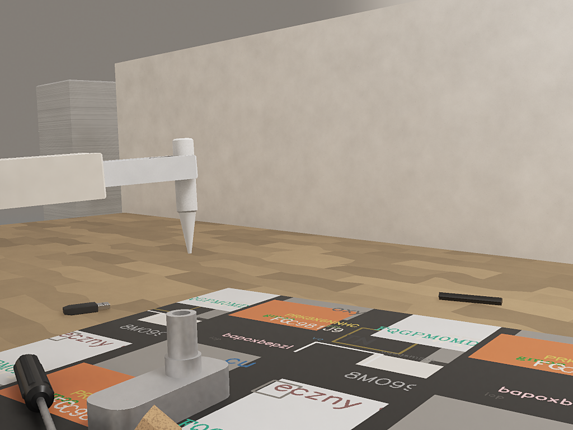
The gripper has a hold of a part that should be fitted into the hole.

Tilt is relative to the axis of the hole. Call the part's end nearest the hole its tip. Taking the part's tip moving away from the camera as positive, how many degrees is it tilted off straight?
-4°
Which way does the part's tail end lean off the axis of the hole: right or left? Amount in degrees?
Left, 1°
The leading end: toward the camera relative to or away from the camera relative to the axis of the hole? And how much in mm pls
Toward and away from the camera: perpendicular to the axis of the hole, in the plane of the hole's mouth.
Unclear from this view: somewhere between 1 mm toward and 10 mm away. I'd look again from closer, or from another side.
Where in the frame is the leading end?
(189, 253)
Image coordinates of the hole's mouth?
(181, 313)
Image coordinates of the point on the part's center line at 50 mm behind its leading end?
(184, 170)
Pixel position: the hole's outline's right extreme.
(190, 312)
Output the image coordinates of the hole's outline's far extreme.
(181, 310)
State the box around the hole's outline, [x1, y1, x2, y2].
[171, 310, 190, 315]
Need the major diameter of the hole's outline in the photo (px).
19 px
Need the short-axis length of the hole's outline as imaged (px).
4 px
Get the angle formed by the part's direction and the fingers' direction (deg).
93°
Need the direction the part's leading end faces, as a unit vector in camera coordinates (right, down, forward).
[0.06, 1.00, 0.03]
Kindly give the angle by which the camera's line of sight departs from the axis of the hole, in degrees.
76°
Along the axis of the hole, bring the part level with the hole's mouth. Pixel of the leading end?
(192, 311)
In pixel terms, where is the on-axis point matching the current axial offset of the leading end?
(178, 254)
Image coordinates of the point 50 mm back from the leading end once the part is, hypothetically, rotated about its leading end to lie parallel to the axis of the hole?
(186, 170)
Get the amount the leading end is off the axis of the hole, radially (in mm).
7 mm
